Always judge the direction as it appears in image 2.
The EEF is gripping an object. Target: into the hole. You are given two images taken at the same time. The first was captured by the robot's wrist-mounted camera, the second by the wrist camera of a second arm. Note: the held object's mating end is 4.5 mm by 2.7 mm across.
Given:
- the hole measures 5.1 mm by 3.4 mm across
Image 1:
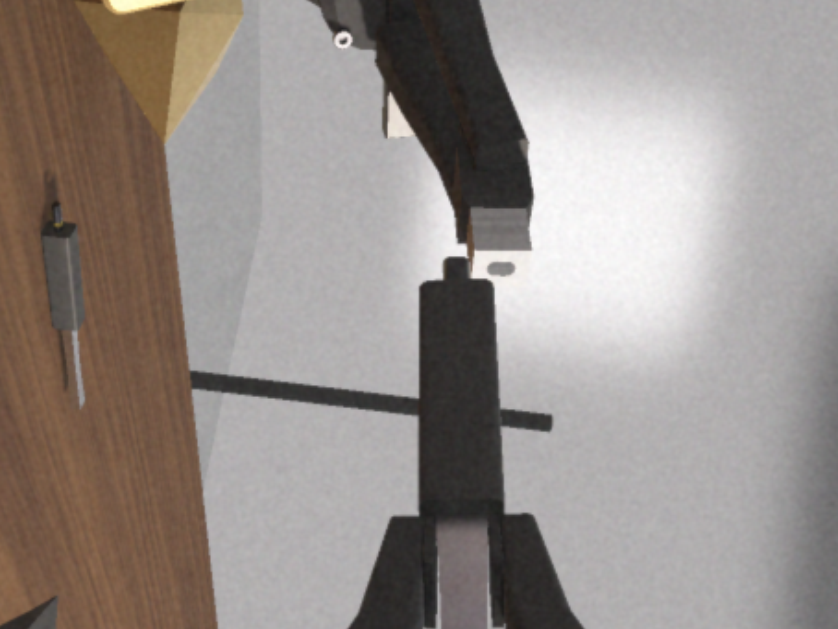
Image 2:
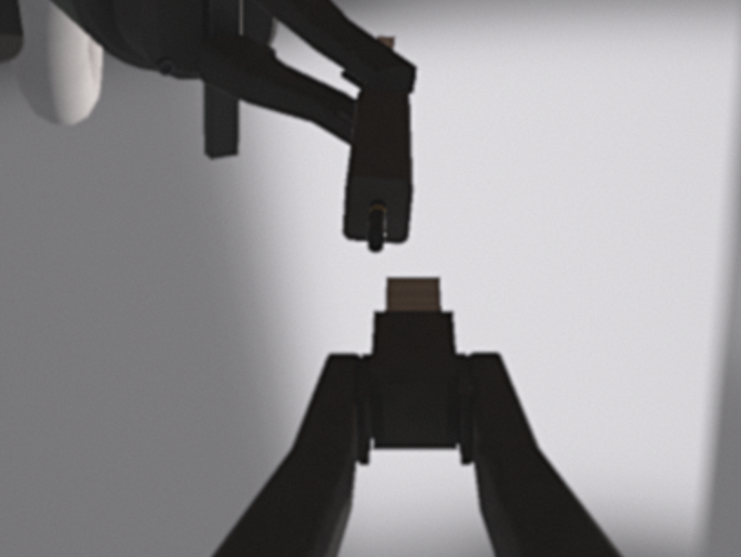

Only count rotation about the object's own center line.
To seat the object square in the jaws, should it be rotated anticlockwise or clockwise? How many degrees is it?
0°
